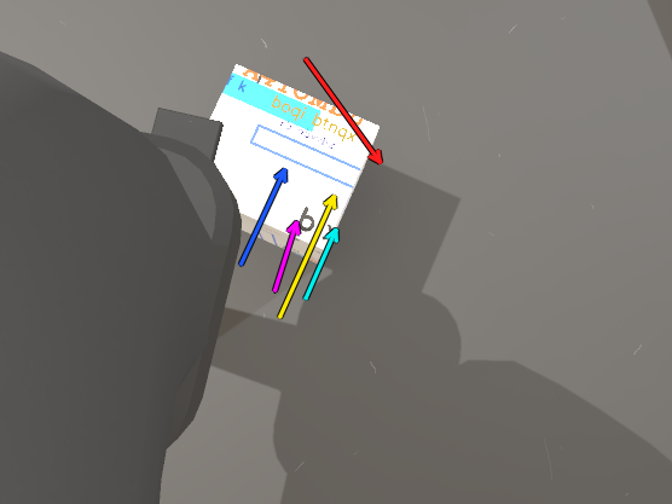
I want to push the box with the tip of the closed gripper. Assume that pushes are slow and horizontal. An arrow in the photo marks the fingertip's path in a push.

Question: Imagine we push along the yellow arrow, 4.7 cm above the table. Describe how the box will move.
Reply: It slides, and turns counterclockwise by about 35° (seen from above).
